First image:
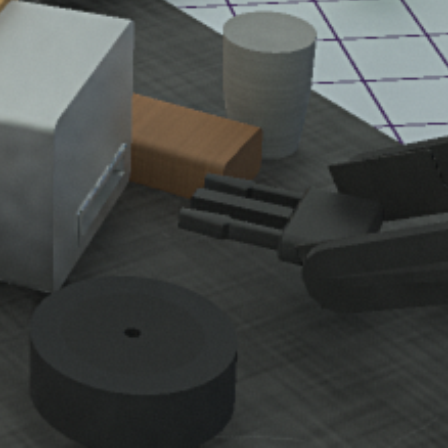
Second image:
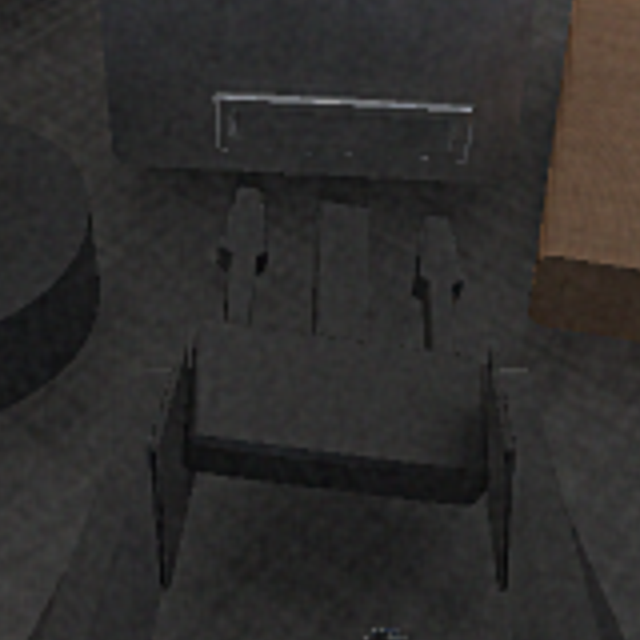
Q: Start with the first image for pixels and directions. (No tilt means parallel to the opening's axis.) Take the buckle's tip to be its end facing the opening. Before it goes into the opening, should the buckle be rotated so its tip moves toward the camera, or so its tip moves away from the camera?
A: It should be rotated so its tip moves away from the camera.

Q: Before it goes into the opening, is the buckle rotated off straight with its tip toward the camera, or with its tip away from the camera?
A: It's rotated with its tip toward the camera.

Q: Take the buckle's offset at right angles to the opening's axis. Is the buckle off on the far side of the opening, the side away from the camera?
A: No

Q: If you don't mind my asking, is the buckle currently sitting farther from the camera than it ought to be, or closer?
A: closer

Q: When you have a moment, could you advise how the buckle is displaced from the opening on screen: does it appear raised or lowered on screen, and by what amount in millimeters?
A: Raised, 4.2 mm
